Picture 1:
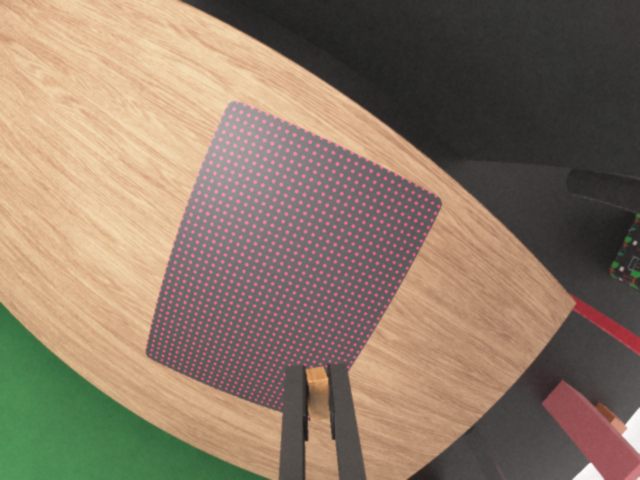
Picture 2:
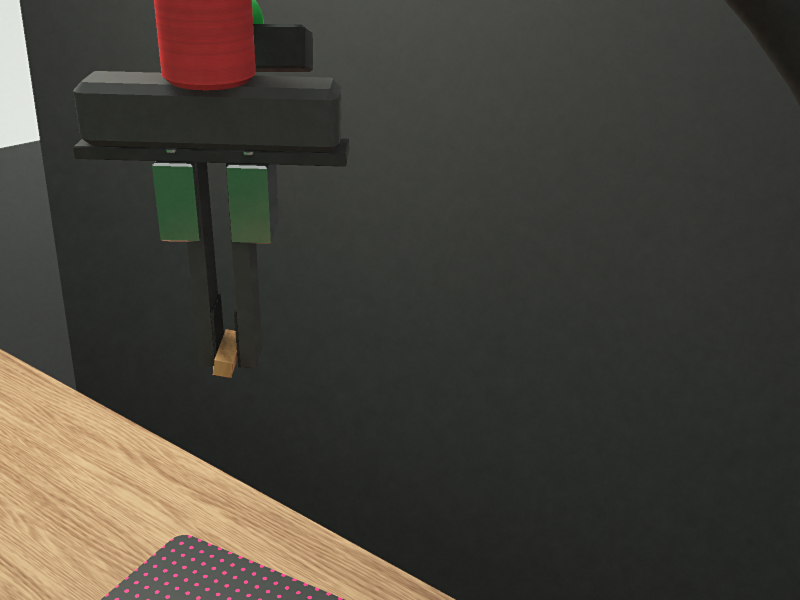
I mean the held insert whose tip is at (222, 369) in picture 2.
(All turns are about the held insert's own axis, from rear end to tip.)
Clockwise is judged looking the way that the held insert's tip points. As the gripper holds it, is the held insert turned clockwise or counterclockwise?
counterclockwise
